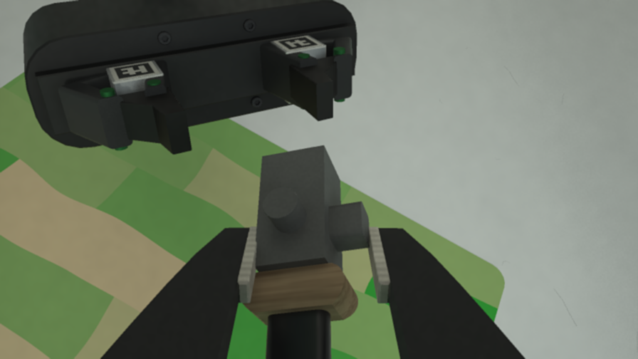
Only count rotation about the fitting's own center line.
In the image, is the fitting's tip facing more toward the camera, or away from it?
away
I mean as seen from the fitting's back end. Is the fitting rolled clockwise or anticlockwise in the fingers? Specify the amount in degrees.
anticlockwise, 17 degrees
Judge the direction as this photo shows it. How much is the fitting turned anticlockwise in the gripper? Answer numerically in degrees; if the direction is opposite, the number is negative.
17
